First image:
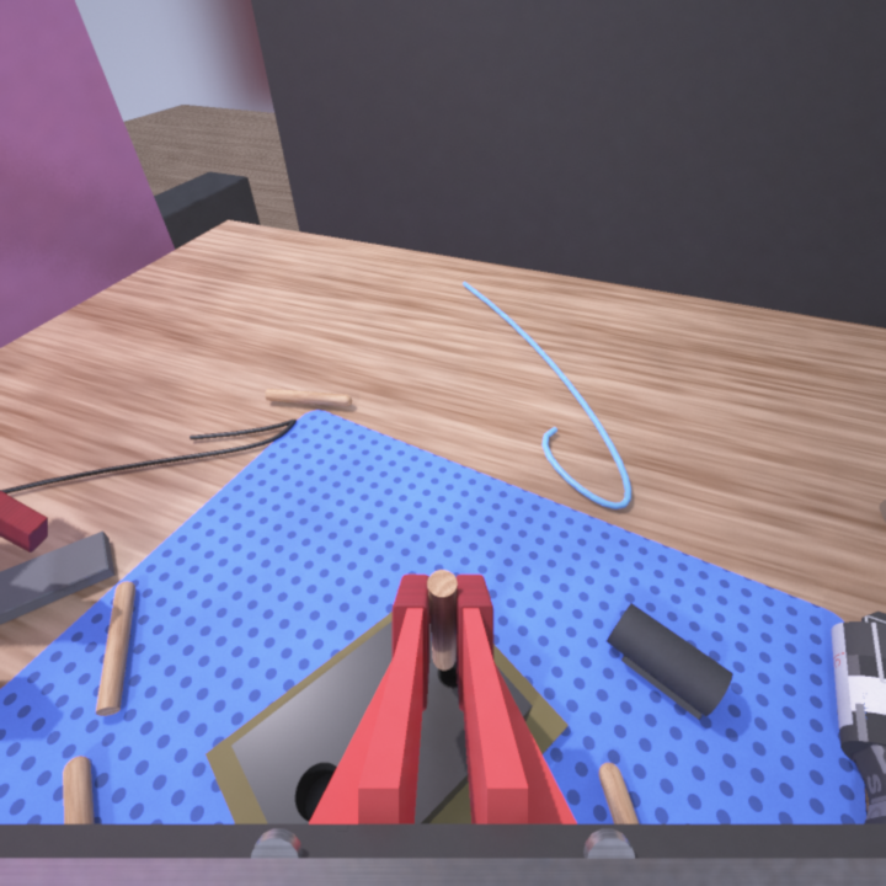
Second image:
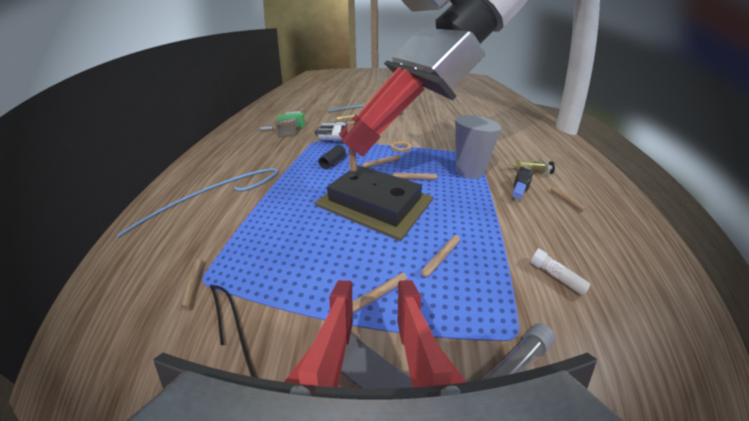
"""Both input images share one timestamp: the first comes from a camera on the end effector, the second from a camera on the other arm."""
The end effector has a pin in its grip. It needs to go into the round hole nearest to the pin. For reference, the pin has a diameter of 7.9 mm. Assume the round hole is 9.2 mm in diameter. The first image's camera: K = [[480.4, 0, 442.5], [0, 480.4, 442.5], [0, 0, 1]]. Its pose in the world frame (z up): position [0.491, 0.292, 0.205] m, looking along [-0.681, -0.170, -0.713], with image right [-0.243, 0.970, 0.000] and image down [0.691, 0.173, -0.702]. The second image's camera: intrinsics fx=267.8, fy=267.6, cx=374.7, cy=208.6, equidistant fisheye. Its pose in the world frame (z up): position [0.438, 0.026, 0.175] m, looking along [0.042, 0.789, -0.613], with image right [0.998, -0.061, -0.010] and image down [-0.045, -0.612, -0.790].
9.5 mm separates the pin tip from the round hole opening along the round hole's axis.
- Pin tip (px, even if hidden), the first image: (444, 661)
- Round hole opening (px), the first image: (452, 673)
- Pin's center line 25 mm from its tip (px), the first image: (443, 631)
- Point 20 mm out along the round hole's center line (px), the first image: (453, 651)
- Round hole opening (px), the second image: (353, 177)
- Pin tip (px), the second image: (353, 171)
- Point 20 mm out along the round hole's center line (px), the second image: (352, 161)
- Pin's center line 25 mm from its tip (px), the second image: (352, 150)
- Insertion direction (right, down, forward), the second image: [0.01, 0.79, 0.61]
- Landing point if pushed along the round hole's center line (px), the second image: (353, 178)
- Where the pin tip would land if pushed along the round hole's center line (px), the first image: (444, 671)
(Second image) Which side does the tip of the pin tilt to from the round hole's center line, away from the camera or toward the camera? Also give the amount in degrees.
Away, 1°
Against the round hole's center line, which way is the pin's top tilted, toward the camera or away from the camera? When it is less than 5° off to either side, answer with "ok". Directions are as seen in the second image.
ok
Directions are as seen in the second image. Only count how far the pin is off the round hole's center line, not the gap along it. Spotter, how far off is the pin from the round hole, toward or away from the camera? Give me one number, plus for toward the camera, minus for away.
+2.9 mm
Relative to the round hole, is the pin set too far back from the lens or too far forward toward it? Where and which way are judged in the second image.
Too far forward toward the lens, 2.9 mm.
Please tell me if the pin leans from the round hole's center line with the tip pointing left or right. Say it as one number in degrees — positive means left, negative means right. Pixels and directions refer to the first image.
-1
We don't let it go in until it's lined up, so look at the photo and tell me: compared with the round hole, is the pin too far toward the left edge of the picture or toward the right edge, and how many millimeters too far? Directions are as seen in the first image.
Toward the left edge, 2.9 mm
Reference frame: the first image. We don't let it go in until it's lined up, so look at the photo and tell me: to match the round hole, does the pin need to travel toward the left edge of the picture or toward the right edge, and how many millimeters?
Toward the right edge, 2.9 mm
